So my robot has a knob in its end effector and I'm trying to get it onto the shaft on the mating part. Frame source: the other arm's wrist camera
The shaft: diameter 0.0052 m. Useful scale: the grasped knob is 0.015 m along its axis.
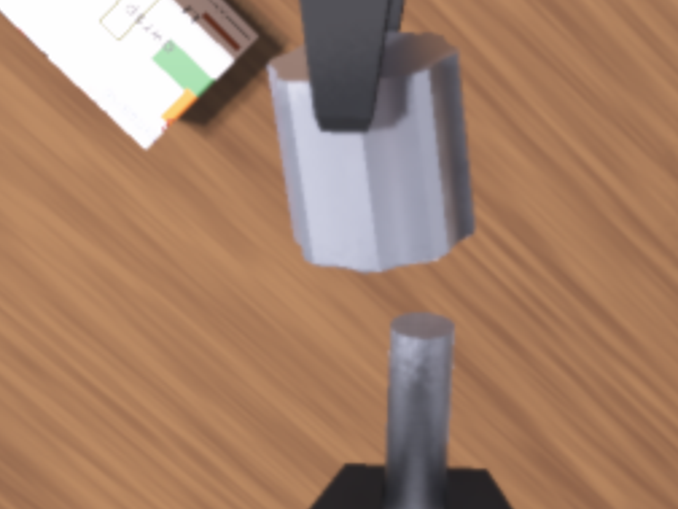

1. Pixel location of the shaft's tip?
(422, 325)
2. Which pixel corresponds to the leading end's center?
(385, 236)
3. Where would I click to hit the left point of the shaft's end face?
(390, 324)
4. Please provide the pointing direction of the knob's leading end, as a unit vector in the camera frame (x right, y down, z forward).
[0.08, 0.91, 0.40]
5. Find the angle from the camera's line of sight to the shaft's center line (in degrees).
66
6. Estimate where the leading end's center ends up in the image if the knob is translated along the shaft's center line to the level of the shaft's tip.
(383, 299)
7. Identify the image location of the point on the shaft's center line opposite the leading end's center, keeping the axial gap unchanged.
(425, 259)
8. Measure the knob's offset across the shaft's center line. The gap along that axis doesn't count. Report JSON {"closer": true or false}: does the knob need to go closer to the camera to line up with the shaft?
{"closer": true}
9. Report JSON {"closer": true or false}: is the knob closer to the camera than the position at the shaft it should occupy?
{"closer": false}
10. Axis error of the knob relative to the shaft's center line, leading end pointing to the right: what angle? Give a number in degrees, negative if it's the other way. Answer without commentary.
8
